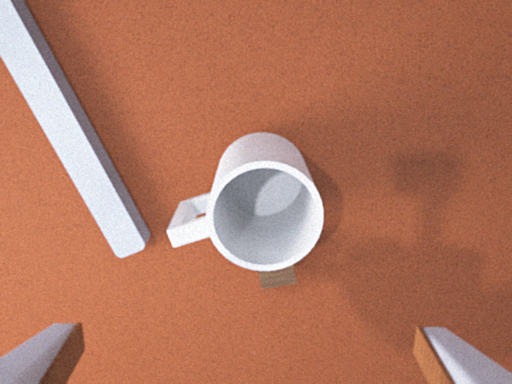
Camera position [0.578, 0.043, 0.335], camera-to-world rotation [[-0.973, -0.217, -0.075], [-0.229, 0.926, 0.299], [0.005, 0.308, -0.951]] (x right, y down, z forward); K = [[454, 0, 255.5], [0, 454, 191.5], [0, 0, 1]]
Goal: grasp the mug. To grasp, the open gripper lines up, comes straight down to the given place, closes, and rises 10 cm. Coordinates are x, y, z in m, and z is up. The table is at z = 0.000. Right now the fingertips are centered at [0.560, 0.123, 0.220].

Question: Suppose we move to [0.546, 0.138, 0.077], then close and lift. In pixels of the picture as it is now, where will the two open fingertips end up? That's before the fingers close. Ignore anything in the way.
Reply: [188, 217] and [349, 219]

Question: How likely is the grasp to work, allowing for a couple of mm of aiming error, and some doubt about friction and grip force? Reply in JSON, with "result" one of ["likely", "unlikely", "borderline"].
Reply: {"result": "likely"}
